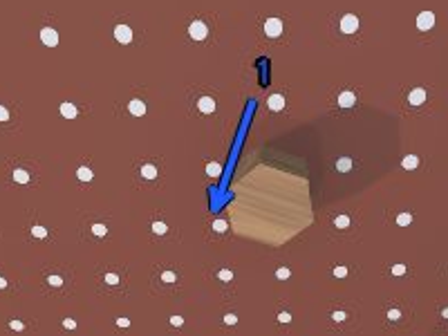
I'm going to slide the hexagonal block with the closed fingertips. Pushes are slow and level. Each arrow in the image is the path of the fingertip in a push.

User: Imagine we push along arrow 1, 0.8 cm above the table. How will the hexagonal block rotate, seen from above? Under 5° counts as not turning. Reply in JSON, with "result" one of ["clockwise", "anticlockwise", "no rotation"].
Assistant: {"result": "anticlockwise"}
